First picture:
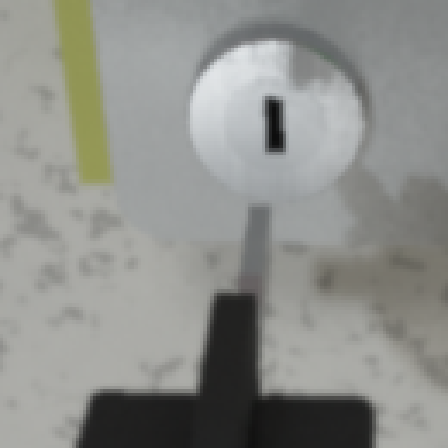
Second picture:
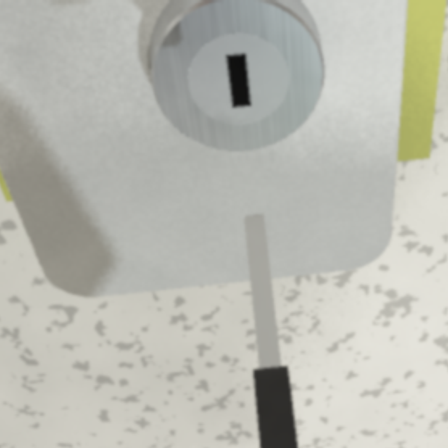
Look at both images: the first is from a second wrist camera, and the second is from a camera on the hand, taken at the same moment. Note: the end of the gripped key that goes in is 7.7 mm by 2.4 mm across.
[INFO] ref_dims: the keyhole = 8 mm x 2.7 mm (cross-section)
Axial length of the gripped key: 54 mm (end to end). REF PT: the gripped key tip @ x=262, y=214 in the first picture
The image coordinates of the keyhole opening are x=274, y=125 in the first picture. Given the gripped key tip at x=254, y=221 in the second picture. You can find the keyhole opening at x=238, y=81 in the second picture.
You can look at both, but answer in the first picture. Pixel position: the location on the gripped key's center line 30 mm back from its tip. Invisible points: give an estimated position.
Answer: x=241, y=383

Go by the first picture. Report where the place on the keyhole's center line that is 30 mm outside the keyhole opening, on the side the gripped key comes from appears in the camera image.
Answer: x=259, y=250

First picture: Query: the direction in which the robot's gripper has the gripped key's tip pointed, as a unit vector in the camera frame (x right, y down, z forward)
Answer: [0.04, -0.64, 0.77]

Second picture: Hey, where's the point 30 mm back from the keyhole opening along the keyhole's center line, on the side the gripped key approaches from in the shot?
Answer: x=256, y=242

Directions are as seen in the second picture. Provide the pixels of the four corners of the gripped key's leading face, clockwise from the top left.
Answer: x=244, y=215, x=263, y=213, x=264, y=227, x=245, y=229

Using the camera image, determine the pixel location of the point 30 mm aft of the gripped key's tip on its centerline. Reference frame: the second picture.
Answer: x=276, y=423

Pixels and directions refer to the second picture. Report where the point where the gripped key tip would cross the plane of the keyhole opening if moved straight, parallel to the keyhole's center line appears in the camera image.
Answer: x=240, y=90

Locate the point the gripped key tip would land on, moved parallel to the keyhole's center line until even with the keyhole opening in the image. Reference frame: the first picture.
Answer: x=274, y=115

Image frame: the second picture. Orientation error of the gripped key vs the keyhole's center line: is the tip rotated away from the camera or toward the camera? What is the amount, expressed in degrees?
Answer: 0°

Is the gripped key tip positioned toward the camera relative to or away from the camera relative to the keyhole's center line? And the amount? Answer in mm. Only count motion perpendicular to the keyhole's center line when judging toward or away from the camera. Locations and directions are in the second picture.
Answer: away, 1.5 mm

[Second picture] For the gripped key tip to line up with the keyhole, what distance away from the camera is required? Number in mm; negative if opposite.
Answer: -1.5

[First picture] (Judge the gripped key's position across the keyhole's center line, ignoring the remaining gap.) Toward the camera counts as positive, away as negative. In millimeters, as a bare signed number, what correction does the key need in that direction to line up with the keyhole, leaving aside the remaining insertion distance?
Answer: -1.5

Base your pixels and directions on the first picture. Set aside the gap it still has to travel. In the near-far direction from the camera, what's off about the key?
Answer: It's too near the camera.
